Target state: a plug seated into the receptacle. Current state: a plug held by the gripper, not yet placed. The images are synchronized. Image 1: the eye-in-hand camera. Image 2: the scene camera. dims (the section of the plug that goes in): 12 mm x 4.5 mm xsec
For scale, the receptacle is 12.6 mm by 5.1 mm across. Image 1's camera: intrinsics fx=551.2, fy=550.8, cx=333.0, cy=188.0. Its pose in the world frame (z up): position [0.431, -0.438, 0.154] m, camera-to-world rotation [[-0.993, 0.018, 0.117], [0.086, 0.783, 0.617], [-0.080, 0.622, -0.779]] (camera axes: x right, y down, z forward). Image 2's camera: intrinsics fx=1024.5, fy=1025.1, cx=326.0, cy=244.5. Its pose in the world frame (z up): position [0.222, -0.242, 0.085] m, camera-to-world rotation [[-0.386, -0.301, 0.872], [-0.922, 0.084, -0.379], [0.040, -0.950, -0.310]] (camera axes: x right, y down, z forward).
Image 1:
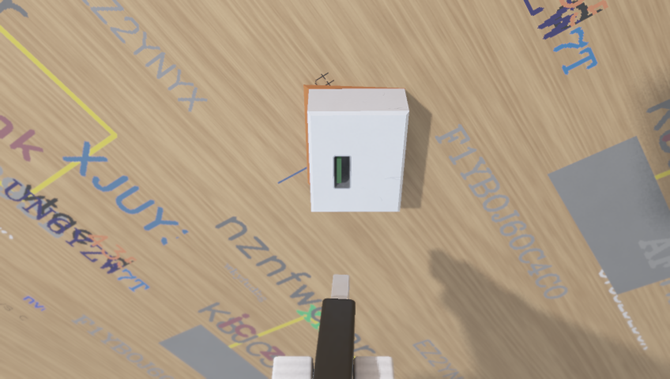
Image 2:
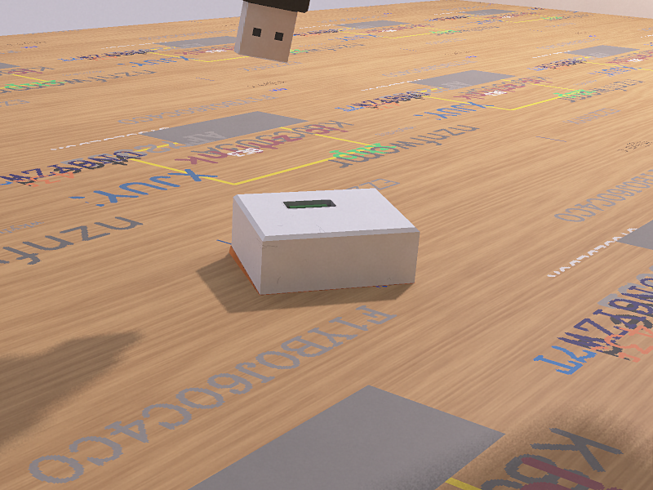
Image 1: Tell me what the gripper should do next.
Swing the plug's rear end 4 degrees to the right and 10 degrees further from the camera, pivoting on its tip. Shift the plug 1 mm to the right and 14 mm nearer to the camera. Then slide it straight in.
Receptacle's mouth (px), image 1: (342, 172)
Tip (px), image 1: (341, 291)
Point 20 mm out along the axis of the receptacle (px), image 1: (342, 214)
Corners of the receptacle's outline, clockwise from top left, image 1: (333, 156), (350, 156), (349, 188), (334, 188)
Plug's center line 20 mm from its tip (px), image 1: (336, 343)
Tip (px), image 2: (260, 57)
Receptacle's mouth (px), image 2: (309, 204)
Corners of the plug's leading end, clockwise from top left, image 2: (233, 51), (282, 60), (287, 63), (237, 54)
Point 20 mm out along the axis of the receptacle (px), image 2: (314, 126)
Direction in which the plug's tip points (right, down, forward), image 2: [-0.21, 0.94, 0.27]
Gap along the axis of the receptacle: 36 mm
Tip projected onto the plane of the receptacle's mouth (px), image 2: (254, 206)
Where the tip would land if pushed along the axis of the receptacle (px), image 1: (340, 206)

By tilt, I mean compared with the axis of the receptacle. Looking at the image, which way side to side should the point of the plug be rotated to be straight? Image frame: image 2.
Right

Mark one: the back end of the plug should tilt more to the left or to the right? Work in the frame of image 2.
left
